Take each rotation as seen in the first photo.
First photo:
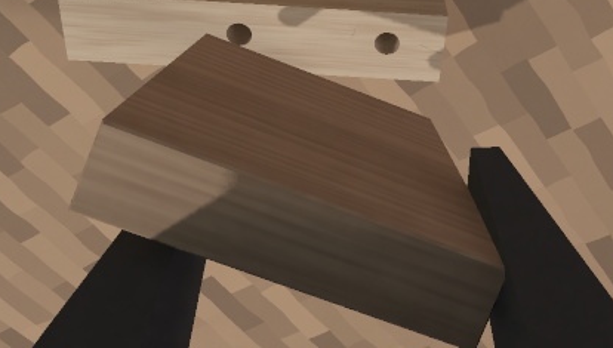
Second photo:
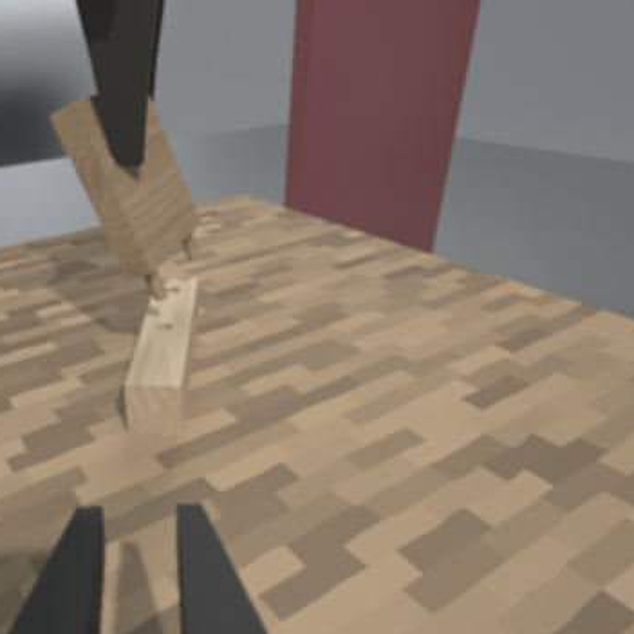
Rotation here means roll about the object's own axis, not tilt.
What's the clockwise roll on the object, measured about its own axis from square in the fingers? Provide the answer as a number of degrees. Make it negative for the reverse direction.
23
